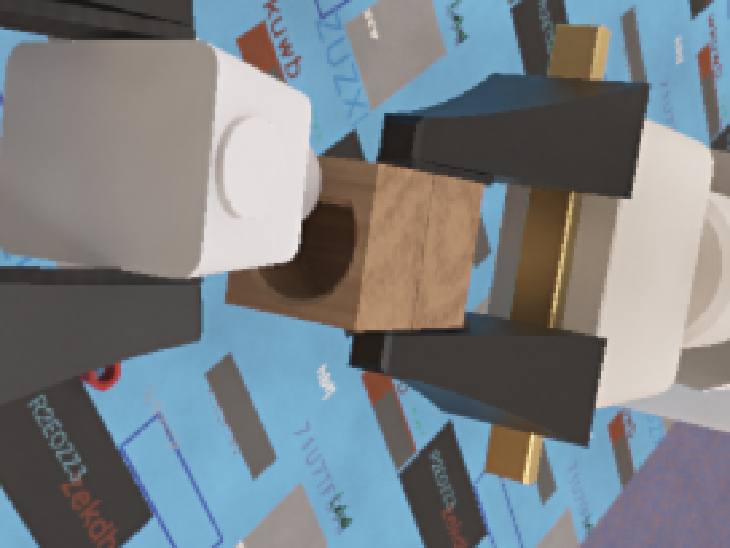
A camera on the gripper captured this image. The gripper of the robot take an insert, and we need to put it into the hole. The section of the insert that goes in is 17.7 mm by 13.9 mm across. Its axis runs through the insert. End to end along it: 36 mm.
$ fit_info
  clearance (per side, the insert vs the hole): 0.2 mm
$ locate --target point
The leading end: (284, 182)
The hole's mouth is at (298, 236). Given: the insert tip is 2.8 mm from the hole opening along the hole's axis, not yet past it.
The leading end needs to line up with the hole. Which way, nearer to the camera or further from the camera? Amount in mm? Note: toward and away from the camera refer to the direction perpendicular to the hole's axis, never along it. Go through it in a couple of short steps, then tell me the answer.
Leading end at (284, 182), hole at (298, 236)
Gap along the axis ≈ 2.8 mm
Pushed straight in, it lands at (295, 183)
Its miss has a component of 8.4 px further from the camera
Scale that way ≈ 5.78 px/mm
Offset = 8.4 / 5.78 = 1.5 mm
=> 1.5 mm nearer
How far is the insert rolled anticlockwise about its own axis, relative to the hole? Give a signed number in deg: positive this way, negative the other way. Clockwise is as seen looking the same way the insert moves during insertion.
3
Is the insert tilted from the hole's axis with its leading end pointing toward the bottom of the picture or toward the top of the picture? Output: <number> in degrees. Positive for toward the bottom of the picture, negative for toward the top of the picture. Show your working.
Leading end at (284, 182)
30 mm back along its center line: (135, 159)
If it were straight, that would be at (135, 159)
The difference has a component of 0.1 px toward the bottom of the picture
At about 8.61 px/mm, that's 0.1 / 8.61 = 0.0 mm
Its back end leans asin(0.0 / 30) = 0° that way
=> 0
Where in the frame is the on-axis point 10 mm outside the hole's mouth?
(255, 232)
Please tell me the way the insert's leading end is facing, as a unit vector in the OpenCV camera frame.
[0.55, -0.02, 0.84]
